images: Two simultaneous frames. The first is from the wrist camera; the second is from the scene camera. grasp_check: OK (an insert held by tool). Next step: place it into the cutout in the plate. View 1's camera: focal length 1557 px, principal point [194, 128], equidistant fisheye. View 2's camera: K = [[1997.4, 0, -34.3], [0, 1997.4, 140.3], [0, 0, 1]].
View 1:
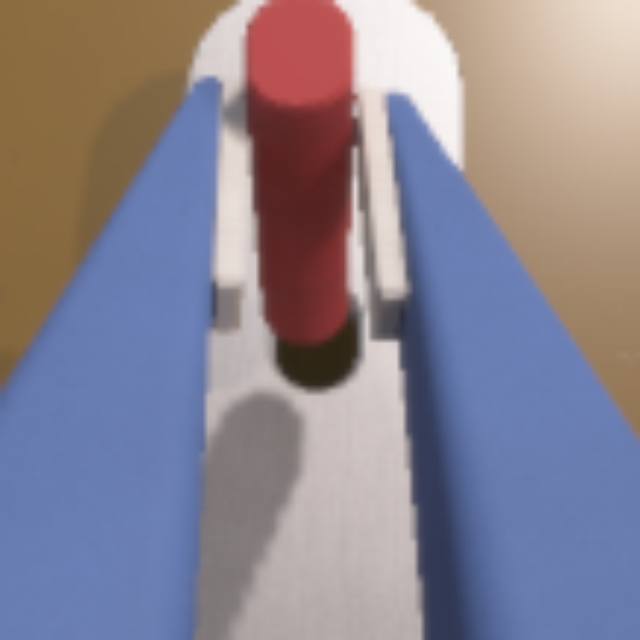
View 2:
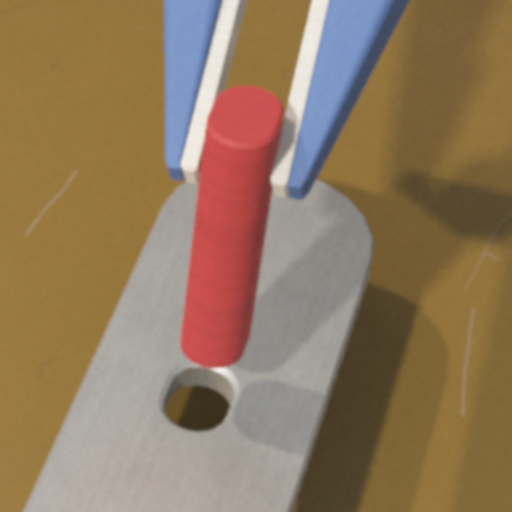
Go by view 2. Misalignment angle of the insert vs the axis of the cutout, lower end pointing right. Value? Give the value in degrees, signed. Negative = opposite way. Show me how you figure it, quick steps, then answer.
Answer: Lower end at [215, 338]
30 mm back along its center line: [235, 187]
If it were straight, that would be at [236, 184]
The difference has a component of 0.5 px left
At about 7.5 px/mm, that's 0.5 / 7.5 = 0.1 mm
Its top leans asin(0.1 / 30) = 0° that way
Final answer: 0
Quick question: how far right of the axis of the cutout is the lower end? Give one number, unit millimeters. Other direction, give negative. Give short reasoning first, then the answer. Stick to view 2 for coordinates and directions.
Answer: Lower end at [215, 338], cutout at [199, 395]
Gap along the axis ≈ 11.8 mm
Pushed straight in, it lands at [207, 393]
Its miss has a component of 8.1 px right
Scale that way ≈ 6.8 px/mm
Offset = 8.1 / 6.8 = 1.2 mm
Final answer: +1.2
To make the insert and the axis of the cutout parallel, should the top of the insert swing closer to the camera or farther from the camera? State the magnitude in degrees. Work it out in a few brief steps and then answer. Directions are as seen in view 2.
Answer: Lower end at [215, 338]
30 mm back along its center line: [235, 187]
If it were straight, that would be at [236, 184]
The difference has a component of 2.1 px closer to the camera
At about 4.93 px/mm, that's 2.1 / 4.93 = 0.4 mm
Its top leans asin(0.4 / 30) = 1° that way, so its lower end points farther from the camera
Final answer: 1° farther
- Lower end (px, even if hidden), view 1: [305, 293]
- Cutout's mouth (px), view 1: [316, 335]
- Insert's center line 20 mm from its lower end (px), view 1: [303, 193]
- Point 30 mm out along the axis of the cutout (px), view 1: [314, 199]
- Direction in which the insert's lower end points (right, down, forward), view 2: [-0.01, 0.75, 0.67]
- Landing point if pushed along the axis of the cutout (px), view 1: [306, 341]
